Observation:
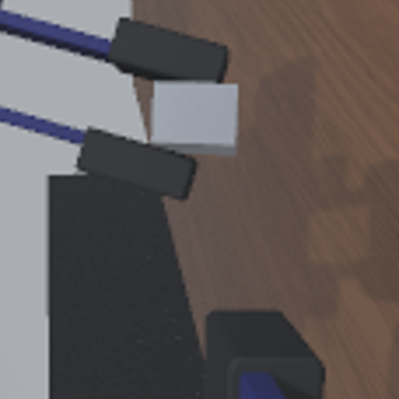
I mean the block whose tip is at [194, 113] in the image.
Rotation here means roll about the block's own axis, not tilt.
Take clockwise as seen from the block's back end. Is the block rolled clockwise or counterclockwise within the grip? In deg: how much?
clockwise, 14 degrees
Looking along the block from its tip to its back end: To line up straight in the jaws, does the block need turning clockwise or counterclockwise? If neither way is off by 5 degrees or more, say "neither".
clockwise
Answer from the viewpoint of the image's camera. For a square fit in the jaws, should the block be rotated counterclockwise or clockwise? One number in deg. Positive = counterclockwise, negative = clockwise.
-14
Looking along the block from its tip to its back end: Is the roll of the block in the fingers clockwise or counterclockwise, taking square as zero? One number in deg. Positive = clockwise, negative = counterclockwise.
-14
